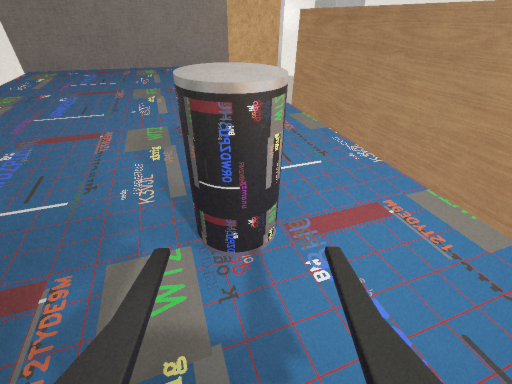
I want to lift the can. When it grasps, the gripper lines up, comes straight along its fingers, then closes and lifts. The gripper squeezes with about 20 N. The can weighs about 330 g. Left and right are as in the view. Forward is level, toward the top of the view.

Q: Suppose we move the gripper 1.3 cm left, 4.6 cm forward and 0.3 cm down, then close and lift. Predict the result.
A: The fingers miss it, and close on air.
